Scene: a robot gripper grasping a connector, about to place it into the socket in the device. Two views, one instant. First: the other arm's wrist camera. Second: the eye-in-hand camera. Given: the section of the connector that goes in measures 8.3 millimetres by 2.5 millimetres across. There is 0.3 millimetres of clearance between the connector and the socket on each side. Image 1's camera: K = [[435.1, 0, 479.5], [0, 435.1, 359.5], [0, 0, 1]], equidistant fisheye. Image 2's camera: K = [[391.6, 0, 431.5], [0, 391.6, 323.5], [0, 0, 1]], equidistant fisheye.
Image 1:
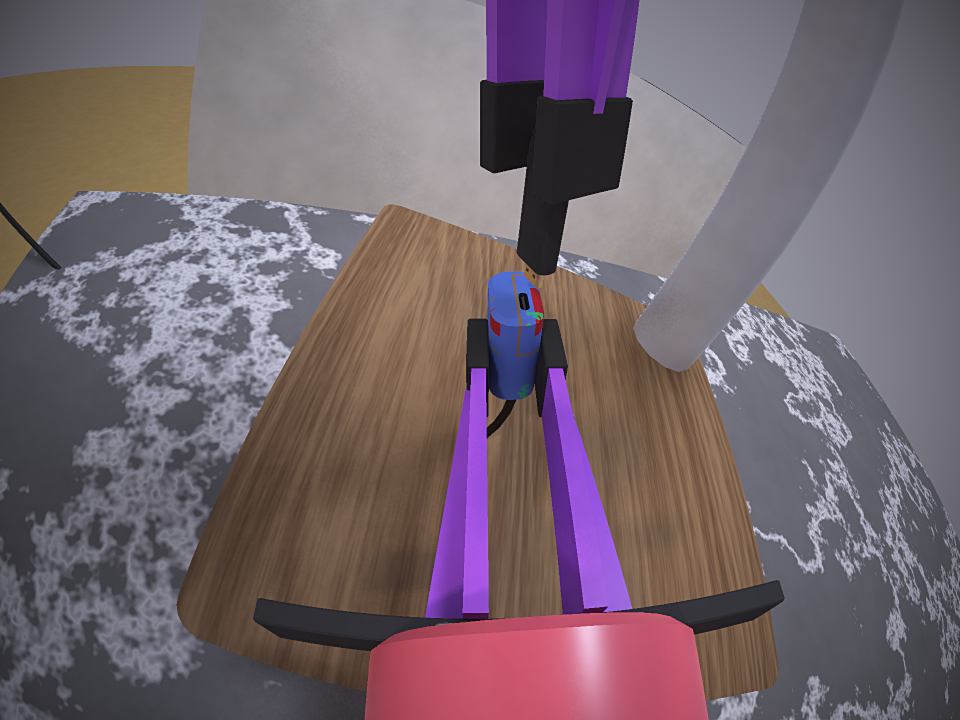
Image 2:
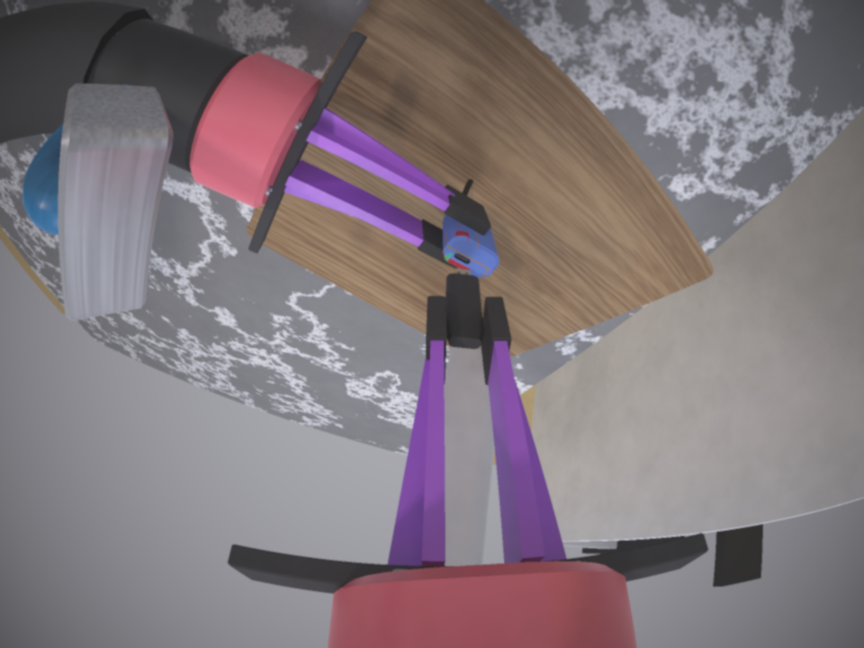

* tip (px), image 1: [532, 281]
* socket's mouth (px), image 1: [523, 301]
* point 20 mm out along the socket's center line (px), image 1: [528, 246]
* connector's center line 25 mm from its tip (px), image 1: [543, 208]
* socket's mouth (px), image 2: [462, 258]
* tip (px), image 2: [462, 271]
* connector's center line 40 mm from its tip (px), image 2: [464, 329]
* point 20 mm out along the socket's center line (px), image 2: [464, 282]
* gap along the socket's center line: 7.0 mm
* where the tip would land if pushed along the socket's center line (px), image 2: [461, 263]
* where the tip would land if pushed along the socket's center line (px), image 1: [530, 299]

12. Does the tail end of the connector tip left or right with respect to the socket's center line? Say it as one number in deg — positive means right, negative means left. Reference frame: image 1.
+3

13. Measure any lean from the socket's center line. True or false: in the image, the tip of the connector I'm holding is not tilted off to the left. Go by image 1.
False

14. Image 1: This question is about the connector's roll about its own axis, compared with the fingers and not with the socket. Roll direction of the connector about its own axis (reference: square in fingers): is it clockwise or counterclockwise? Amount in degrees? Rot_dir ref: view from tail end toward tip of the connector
clockwise, 6°

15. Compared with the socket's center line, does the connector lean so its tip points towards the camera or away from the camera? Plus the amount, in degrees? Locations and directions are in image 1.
towards, 1°

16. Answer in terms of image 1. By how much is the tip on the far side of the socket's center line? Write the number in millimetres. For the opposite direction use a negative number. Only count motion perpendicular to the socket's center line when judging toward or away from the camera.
+1.4

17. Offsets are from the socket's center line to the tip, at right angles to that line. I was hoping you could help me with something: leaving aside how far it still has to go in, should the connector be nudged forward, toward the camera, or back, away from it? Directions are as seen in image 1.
forward

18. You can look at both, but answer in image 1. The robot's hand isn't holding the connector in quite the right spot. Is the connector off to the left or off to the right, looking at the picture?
It's off to the right.

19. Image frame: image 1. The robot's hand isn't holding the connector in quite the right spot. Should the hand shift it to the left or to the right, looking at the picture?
It should shift it to the left.

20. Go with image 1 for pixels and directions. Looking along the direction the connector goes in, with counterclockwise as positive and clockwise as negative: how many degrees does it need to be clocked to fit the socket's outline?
-24°

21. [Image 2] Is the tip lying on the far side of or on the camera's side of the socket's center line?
far side

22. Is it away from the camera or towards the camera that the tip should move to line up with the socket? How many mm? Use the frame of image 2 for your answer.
towards, 2.5 mm

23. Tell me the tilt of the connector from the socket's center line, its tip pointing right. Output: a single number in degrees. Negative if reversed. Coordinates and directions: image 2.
+2

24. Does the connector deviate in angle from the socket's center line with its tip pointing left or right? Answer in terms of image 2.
right
